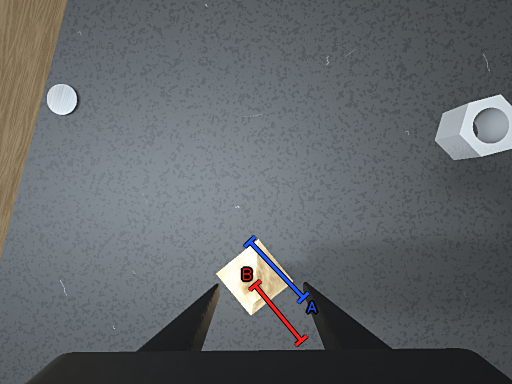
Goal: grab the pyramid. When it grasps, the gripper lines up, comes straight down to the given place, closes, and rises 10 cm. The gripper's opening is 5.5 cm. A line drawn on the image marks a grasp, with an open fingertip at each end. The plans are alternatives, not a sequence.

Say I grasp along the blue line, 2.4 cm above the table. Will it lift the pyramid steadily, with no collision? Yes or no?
No

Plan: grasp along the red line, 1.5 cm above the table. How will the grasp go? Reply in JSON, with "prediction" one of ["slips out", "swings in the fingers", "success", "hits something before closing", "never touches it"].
{"prediction": "hits something before closing"}
